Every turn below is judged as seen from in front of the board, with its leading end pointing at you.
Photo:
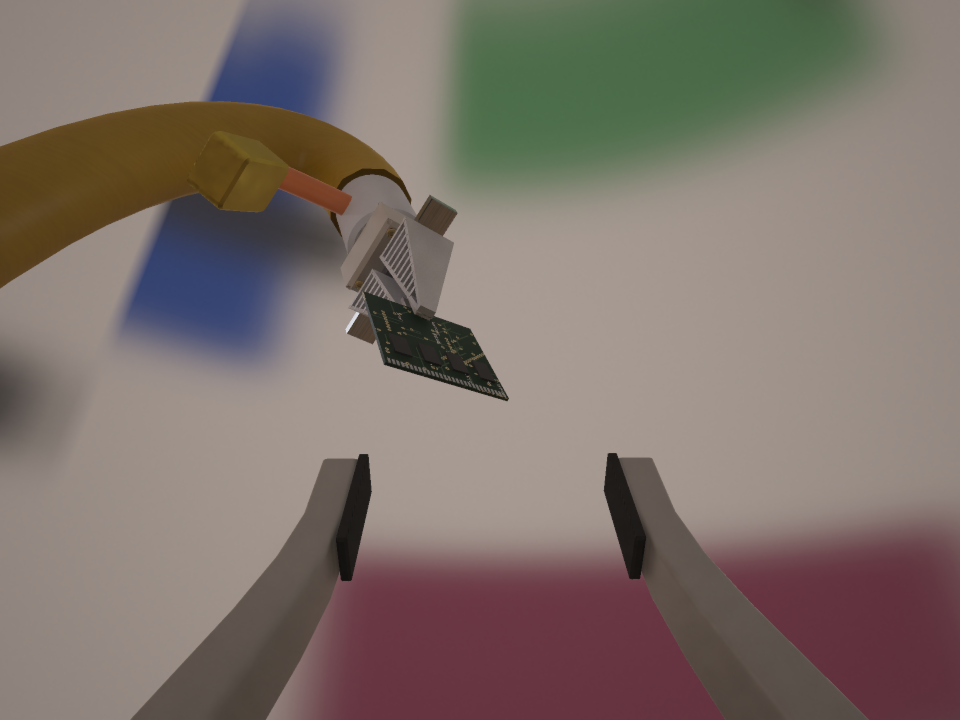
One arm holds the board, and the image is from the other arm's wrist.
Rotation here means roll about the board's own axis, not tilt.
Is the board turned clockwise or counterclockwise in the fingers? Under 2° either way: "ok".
Counterclockwise
